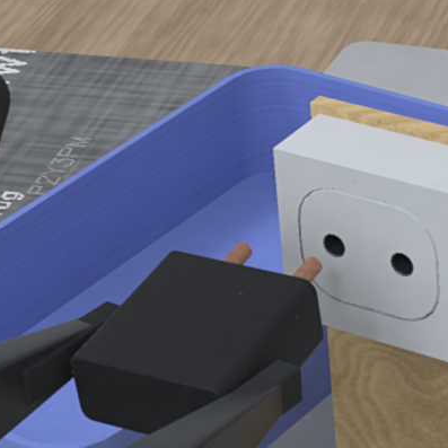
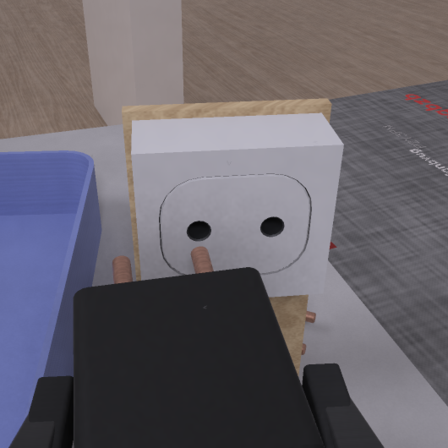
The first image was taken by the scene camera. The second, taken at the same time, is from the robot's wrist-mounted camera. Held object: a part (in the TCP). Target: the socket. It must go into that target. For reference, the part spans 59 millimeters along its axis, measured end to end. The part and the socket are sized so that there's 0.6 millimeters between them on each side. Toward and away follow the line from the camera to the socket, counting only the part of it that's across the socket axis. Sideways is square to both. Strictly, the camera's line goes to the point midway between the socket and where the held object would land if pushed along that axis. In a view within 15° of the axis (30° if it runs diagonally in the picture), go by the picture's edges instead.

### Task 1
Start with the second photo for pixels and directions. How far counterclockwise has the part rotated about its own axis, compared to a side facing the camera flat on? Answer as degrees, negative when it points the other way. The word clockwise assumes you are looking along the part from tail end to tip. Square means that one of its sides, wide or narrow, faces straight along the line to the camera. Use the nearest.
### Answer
-5.2

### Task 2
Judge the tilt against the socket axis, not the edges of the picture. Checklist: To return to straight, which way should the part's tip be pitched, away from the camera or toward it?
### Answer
The tip should be pitched 6.0° away from the camera.

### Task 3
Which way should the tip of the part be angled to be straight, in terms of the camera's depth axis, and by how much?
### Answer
Away from the camera, 6.0°

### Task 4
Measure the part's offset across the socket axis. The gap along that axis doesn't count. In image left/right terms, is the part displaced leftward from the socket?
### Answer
Yes

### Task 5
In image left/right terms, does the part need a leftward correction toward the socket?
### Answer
No
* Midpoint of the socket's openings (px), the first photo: [367, 255]
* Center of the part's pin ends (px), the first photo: [280, 255]
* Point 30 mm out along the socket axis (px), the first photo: [296, 315]
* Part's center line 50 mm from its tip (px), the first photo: [171, 381]
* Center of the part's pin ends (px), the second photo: [160, 256]
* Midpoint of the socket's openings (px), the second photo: [235, 229]
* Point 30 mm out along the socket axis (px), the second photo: [255, 307]
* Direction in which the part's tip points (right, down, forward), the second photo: [-0.19, -0.61, 0.77]
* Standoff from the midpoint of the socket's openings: 8.2 mm
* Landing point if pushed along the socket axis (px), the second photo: [159, 237]
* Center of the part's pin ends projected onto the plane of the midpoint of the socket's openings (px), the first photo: [299, 240]
